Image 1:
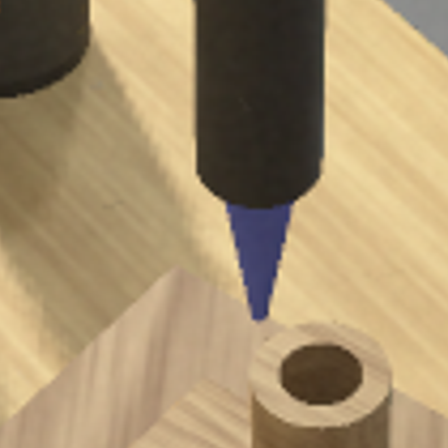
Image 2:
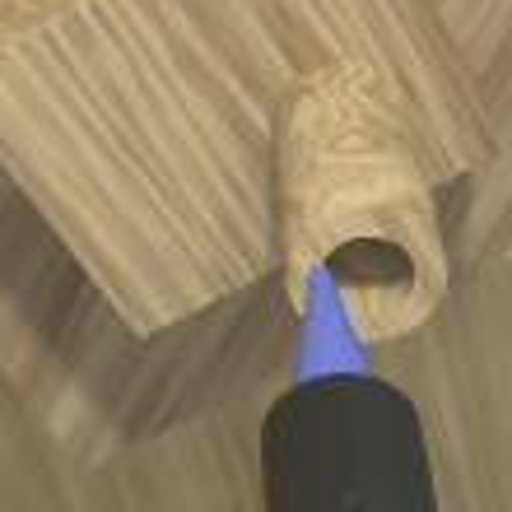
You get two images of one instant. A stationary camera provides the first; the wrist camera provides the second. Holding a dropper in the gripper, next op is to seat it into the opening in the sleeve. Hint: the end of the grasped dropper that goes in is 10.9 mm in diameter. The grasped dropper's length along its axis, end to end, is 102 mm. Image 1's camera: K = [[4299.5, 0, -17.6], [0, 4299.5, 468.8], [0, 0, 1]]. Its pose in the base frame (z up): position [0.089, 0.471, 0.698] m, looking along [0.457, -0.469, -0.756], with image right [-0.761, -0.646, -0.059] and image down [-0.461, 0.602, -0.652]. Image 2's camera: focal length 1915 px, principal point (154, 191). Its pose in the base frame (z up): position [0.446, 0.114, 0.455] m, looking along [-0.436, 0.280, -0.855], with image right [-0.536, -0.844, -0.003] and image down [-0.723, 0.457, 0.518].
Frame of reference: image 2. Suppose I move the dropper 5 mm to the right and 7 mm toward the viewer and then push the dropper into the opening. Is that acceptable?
No. That move goes the wrong way. Move the dropper 5 mm to the right and 7 mm away from the viewer. Then slide it straight in.
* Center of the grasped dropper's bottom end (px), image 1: (259, 315)
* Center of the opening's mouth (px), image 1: (320, 374)
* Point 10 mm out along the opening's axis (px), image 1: (320, 324)
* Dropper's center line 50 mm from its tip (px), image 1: (259, 48)
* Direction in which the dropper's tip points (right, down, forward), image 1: [0.05, 0.64, 0.76]
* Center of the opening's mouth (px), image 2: (367, 276)
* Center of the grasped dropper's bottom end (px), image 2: (318, 272)
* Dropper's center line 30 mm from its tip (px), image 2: (341, 440)
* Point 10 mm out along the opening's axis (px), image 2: (375, 325)
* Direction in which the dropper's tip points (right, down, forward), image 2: [0.00, -0.53, 0.85]
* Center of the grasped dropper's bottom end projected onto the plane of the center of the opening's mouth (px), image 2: (314, 234)
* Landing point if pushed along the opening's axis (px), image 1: (259, 356)

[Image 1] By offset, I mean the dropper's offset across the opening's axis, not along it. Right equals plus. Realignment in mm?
8 mm

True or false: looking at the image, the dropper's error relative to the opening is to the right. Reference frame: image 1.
False
